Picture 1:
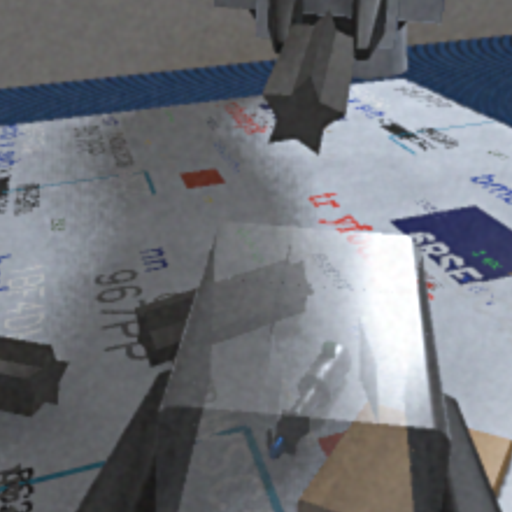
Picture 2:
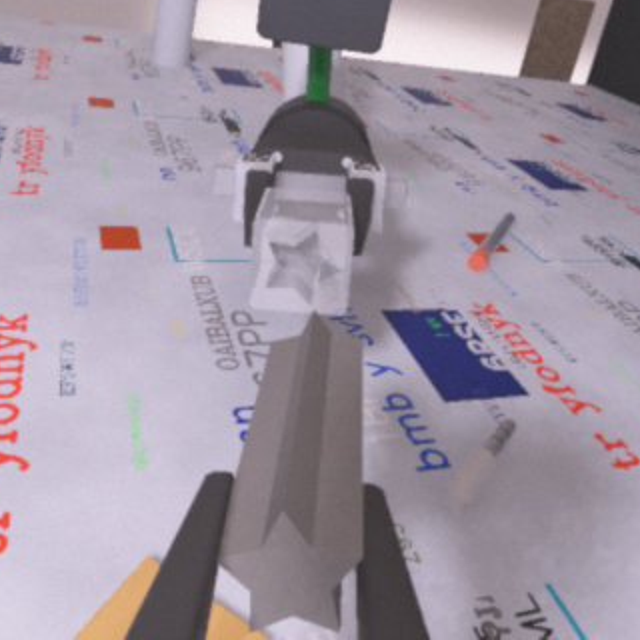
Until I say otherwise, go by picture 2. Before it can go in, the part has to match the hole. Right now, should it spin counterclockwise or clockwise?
clockwise
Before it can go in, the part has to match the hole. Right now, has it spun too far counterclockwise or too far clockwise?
counterclockwise
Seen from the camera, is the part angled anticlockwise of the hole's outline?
Yes
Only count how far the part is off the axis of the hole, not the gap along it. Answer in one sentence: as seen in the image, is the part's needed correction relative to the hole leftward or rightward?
Its needed correction is leftward.
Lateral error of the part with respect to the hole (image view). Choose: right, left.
Right
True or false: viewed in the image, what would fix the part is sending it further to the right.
False
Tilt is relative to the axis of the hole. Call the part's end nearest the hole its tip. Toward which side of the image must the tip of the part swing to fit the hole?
Left
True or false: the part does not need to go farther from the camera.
False
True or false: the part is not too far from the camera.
True
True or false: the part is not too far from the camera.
True
